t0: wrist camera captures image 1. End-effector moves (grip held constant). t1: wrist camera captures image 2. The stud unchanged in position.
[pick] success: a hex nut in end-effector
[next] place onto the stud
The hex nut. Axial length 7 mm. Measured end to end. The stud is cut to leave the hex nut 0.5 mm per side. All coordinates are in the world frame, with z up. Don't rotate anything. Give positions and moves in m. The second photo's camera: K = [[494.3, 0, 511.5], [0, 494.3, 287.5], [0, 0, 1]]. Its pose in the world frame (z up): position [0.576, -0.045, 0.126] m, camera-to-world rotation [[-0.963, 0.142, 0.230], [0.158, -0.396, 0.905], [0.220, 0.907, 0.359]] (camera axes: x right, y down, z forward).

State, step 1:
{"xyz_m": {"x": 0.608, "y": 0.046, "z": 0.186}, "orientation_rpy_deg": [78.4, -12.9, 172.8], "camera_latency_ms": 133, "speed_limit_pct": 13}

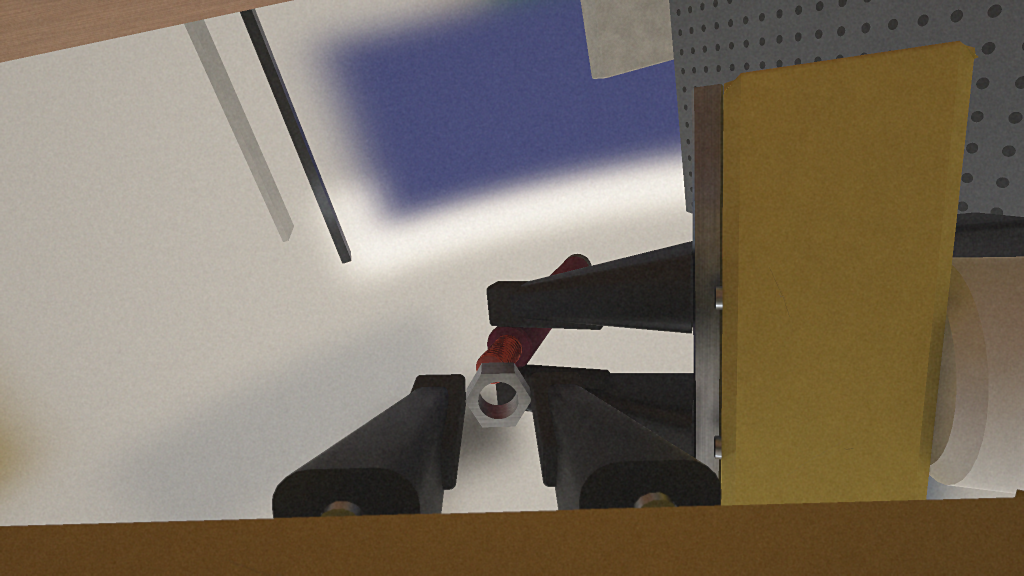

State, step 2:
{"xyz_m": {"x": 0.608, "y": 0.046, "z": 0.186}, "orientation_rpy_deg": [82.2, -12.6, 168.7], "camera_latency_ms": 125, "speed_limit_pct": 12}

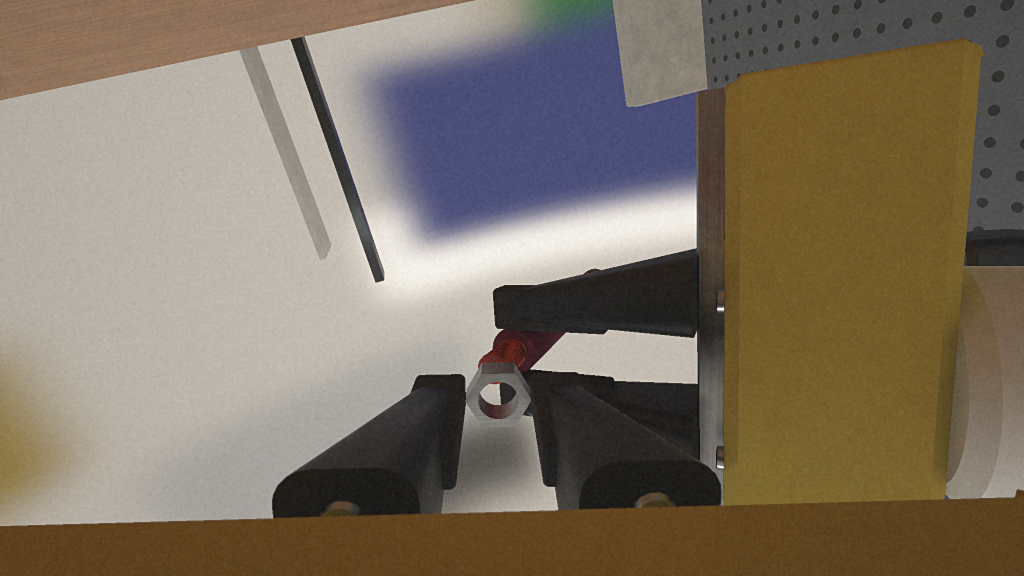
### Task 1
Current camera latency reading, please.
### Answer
125 ms
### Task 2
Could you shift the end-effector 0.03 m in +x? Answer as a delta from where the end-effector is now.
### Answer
{"x": 0.030, "y": 0.000, "z": 0.000}
